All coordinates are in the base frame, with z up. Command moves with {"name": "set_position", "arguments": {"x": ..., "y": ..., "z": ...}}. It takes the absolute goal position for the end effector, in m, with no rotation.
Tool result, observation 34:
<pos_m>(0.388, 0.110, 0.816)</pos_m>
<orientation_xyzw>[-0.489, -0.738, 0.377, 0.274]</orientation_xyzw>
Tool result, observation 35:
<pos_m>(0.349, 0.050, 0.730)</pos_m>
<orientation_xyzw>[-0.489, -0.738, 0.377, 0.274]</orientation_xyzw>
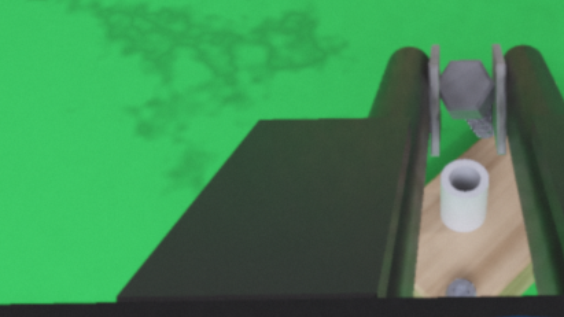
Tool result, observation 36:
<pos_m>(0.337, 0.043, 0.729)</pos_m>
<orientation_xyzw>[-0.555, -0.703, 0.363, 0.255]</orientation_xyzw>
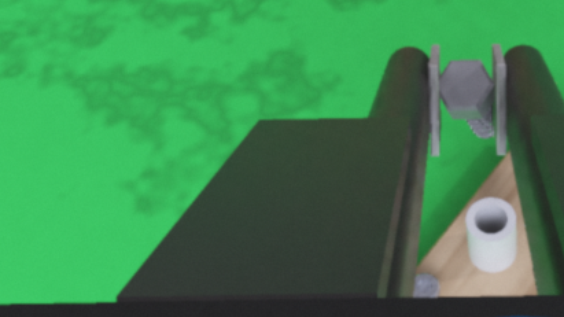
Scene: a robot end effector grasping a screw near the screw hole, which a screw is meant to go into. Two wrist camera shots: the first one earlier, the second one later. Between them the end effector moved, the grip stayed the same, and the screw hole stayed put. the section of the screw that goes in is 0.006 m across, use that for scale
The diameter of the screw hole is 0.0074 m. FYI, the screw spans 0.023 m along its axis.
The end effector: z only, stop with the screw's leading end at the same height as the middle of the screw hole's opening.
{"name": "set_position", "arguments": {"x": 0.337, "y": 0.043, "z": 0.695}}
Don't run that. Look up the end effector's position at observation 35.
(0.349, 0.050, 0.730)
